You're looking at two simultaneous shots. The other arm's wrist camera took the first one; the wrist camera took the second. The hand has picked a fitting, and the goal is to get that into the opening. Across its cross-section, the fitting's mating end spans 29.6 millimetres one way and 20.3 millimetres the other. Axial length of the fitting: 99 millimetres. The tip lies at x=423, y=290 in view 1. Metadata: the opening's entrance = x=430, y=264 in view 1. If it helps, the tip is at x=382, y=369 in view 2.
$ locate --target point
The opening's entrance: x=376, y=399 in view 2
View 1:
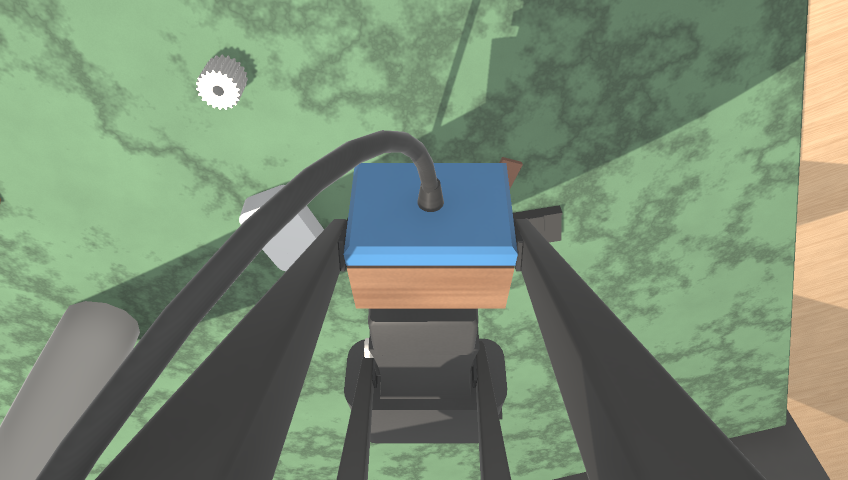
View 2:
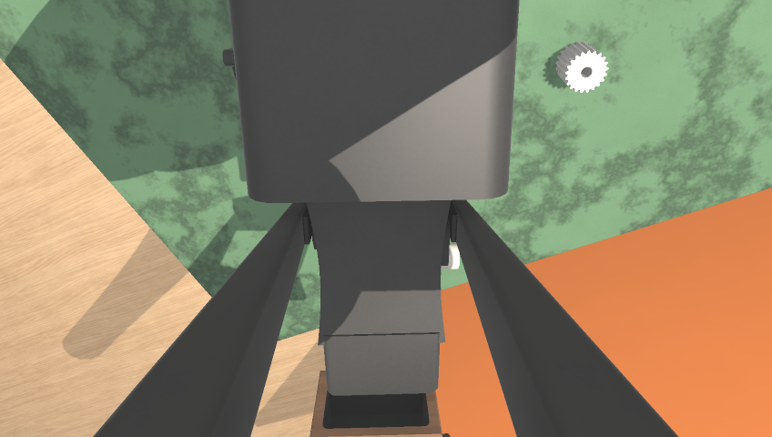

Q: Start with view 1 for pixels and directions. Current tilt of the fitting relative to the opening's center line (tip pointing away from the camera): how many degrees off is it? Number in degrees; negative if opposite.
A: 0
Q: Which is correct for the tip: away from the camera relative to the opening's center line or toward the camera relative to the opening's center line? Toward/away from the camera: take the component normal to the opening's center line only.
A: Toward
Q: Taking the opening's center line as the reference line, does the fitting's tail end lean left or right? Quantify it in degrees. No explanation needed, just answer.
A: 0°
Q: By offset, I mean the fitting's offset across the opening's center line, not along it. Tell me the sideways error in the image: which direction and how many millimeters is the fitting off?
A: Left, 2.0 mm
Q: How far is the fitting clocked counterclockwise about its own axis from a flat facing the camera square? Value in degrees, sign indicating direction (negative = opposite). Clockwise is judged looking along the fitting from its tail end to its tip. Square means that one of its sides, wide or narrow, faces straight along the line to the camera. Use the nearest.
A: 2
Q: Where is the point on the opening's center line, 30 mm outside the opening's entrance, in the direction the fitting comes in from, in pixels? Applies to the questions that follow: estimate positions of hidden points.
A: x=430, y=320
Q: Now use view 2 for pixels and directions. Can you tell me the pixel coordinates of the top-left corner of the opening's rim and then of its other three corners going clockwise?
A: x=328, y=376, x=423, y=374, x=430, y=426, x=321, y=428
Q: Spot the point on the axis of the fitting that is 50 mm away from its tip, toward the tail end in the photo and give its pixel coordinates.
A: x=379, y=206
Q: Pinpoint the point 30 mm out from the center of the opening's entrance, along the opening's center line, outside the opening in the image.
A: x=374, y=315
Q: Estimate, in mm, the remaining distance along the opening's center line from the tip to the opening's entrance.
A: 11.8 mm
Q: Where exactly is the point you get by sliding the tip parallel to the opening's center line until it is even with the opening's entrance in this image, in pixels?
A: x=383, y=401
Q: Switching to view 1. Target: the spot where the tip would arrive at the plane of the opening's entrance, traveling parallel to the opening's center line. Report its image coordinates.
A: x=422, y=266
